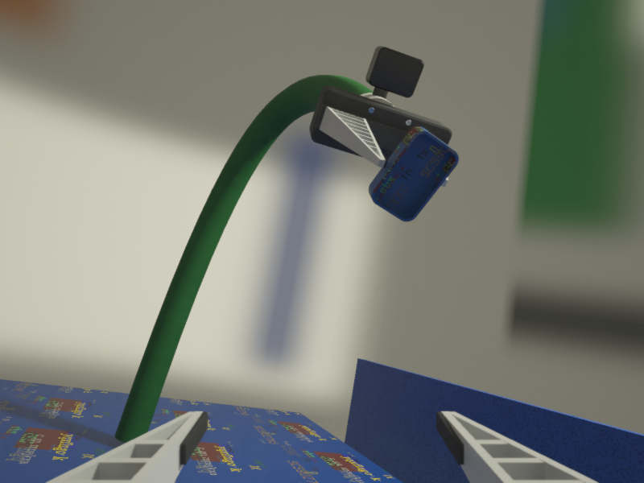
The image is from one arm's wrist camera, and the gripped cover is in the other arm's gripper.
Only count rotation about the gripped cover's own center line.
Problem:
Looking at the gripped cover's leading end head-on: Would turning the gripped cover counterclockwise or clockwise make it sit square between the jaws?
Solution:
counterclockwise
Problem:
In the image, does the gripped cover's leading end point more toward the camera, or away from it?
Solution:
toward
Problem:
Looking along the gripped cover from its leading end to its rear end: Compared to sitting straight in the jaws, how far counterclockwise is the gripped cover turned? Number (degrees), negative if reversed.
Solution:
-16
